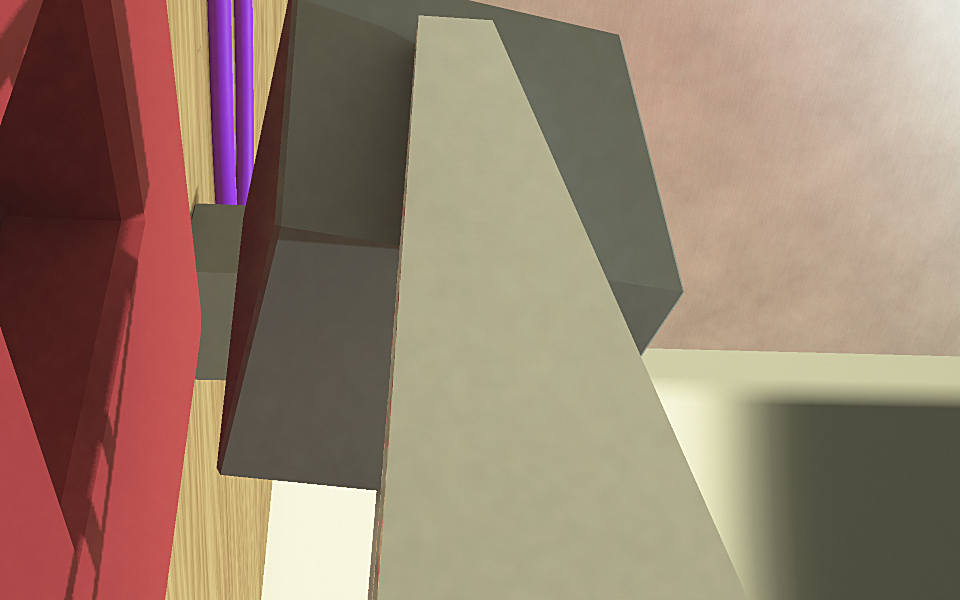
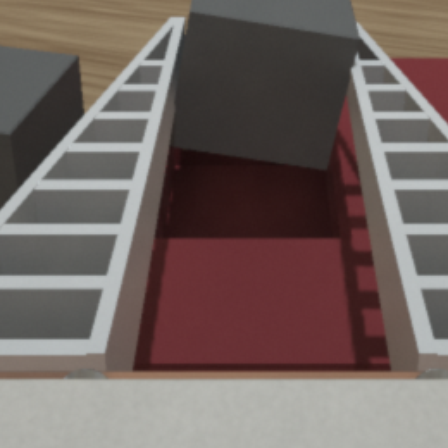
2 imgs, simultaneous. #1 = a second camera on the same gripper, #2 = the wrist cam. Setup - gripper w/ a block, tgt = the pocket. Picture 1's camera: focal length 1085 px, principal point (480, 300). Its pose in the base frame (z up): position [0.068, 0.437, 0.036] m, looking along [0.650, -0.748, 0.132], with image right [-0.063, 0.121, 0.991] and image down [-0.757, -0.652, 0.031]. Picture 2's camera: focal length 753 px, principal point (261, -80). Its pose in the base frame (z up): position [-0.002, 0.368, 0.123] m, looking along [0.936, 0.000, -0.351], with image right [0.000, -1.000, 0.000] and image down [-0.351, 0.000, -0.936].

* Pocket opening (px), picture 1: (84, 222)
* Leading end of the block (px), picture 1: (255, 220)
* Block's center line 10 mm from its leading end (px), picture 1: (370, 239)
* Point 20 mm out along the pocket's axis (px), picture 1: (328, 231)
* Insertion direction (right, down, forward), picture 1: [-0.99, -0.03, -0.13]
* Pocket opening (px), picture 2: (248, 169)
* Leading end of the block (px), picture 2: (248, 112)
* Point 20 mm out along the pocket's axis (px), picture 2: (247, 90)
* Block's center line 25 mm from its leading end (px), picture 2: (269, 8)
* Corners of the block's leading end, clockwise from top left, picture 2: (184, 63), (313, 83), (323, 170), (168, 146)
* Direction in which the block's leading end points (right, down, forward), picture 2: [-0.18, 0.92, 0.34]
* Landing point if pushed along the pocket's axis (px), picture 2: (248, 165)
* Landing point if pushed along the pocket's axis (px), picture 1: (86, 213)
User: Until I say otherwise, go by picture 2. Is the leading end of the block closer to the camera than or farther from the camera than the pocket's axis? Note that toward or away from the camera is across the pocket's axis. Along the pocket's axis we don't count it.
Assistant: Farther
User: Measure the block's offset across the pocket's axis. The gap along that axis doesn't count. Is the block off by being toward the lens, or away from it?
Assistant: Away from the lens, 1.1 mm.
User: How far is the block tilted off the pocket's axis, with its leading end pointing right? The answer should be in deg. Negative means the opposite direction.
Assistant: -10
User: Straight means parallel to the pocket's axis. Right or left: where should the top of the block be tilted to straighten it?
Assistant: left
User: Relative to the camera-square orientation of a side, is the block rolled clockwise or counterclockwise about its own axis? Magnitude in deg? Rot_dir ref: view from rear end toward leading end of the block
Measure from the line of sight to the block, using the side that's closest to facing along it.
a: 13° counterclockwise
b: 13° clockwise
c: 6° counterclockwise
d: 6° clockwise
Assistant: c
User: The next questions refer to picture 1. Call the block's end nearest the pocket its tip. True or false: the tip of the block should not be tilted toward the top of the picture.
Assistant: True
